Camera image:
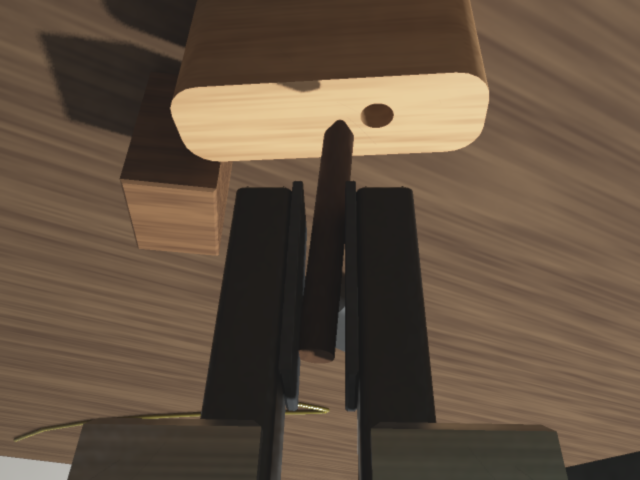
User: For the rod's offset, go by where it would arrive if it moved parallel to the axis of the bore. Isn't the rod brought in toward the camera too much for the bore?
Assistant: Yes
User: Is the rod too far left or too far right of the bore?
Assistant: left
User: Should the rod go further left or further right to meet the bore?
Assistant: right
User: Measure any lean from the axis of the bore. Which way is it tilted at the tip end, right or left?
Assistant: right
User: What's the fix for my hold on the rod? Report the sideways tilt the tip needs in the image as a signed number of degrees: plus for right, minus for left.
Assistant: -4°
